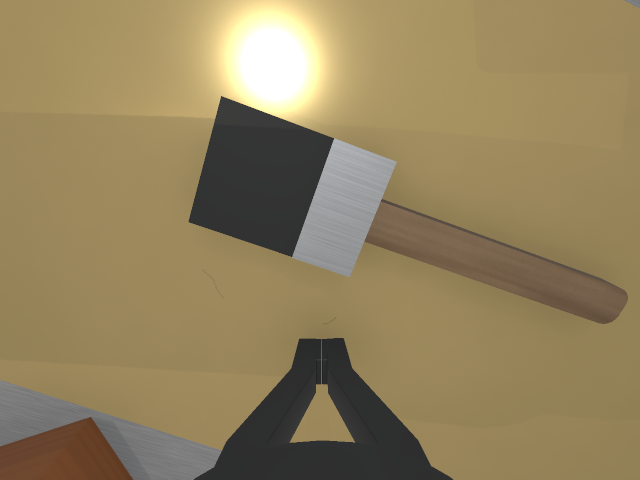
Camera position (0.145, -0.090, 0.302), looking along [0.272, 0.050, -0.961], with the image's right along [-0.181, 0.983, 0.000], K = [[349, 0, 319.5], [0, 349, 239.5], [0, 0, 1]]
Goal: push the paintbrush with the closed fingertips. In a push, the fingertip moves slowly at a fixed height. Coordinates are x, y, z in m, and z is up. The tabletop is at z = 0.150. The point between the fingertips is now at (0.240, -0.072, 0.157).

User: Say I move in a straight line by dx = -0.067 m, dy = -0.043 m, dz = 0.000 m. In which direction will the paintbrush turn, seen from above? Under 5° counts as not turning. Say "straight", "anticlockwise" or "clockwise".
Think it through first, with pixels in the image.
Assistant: The push goes from (321, 350) to (250, 196).
In the image, it goes mostly up.
The center of mass is at (374, 220).
The push's line passes left of the center of mass.
Pushing up, left of the center of mass, turns it clockwise.
Answer: clockwise
